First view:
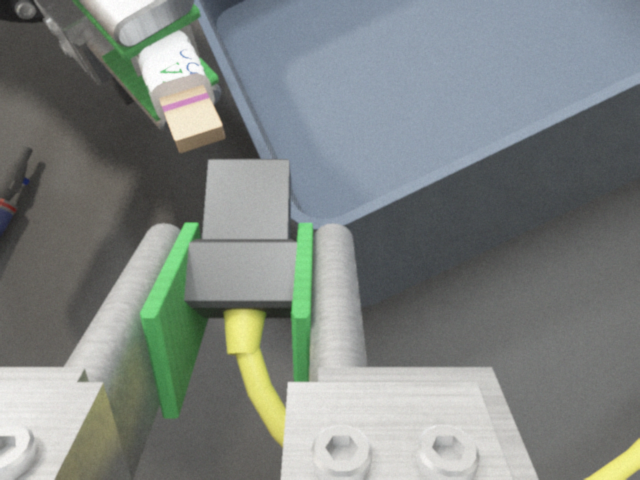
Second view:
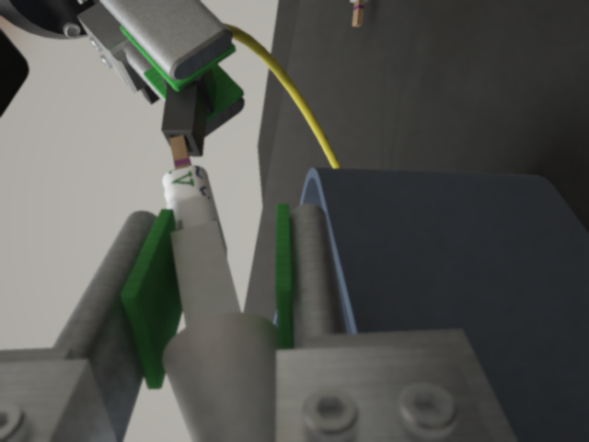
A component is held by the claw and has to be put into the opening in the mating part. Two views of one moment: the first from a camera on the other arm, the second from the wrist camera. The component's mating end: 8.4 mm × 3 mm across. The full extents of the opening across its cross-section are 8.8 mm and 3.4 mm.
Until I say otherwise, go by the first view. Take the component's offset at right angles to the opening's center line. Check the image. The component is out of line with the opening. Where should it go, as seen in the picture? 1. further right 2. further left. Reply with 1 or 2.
1
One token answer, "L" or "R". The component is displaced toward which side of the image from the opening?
L
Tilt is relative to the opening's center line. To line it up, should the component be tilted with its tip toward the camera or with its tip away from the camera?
Tilt it 24° with its tip away from the camera.
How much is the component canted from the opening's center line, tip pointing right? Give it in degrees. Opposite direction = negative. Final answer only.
19
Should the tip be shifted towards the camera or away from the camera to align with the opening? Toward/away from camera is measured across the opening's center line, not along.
Towards
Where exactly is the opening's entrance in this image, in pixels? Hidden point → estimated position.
(251, 168)
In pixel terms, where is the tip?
(201, 139)
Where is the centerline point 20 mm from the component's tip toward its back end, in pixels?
(174, 77)
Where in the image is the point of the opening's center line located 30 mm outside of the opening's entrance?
(258, 20)
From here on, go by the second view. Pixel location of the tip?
(180, 151)
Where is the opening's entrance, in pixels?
(182, 145)
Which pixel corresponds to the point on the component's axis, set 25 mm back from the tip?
(197, 231)
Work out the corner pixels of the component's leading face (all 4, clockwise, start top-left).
(169, 138), (182, 135), (191, 164), (178, 167)
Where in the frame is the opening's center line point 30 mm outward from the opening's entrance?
(169, 265)
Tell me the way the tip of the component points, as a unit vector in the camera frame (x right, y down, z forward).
[-0.29, -0.69, 0.67]
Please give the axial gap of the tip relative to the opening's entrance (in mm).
6.7
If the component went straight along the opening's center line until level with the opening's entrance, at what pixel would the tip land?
(183, 124)
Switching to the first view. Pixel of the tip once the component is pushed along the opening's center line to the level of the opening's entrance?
(198, 174)
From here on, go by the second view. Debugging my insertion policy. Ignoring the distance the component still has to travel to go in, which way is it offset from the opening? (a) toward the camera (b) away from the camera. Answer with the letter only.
a
